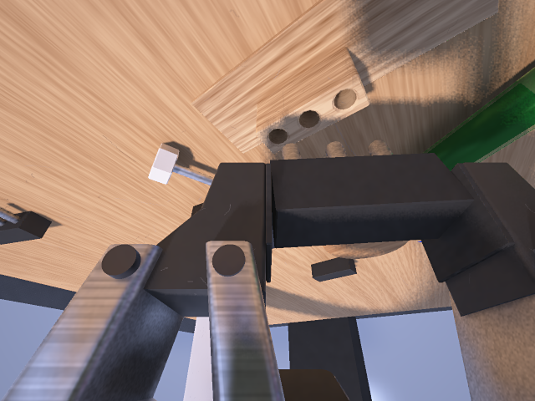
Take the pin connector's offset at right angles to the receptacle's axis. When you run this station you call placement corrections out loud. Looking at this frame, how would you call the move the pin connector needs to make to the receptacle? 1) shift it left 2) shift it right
1
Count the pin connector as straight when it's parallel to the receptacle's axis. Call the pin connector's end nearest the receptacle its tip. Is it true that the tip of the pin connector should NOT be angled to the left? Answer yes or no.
yes
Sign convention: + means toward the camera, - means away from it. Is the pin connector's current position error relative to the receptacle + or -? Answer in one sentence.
The error is +.
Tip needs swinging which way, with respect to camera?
Toward the camera.
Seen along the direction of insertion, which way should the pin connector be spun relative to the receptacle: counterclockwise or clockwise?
It should be spun counterclockwise.
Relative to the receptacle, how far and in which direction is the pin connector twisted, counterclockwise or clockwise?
It's twisted 35° clockwise.
